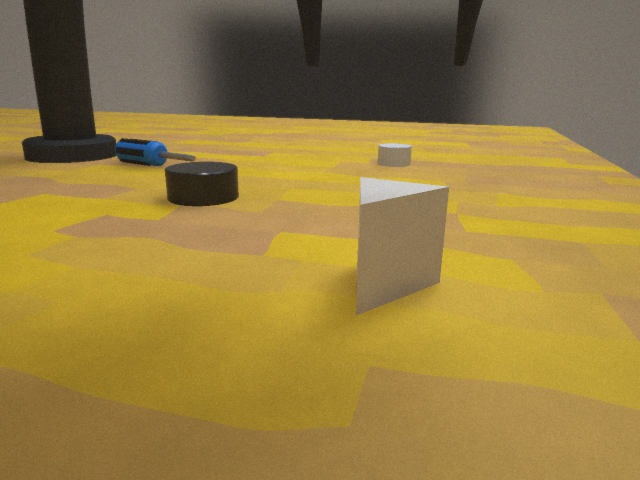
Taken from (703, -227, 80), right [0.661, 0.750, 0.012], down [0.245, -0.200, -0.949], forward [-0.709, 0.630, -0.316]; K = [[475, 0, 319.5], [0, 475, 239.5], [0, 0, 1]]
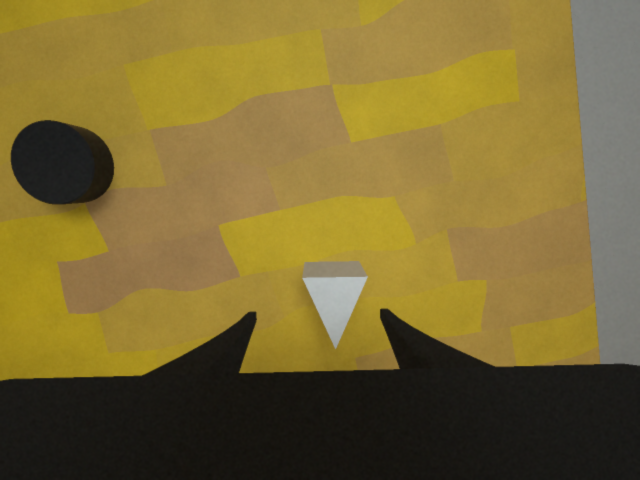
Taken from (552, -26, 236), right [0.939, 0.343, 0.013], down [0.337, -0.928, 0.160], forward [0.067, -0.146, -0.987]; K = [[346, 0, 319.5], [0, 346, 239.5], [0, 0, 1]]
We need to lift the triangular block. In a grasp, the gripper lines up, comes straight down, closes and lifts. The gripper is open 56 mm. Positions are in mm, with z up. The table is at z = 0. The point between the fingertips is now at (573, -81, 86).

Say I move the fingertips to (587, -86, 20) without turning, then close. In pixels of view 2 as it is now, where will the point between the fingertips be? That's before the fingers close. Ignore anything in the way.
(334, 290)

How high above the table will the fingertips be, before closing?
20 mm

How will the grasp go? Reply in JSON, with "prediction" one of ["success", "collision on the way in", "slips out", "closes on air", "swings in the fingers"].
{"prediction": "success"}

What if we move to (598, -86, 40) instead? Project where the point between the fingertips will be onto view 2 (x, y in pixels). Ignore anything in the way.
(354, 306)

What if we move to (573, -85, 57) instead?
(315, 300)
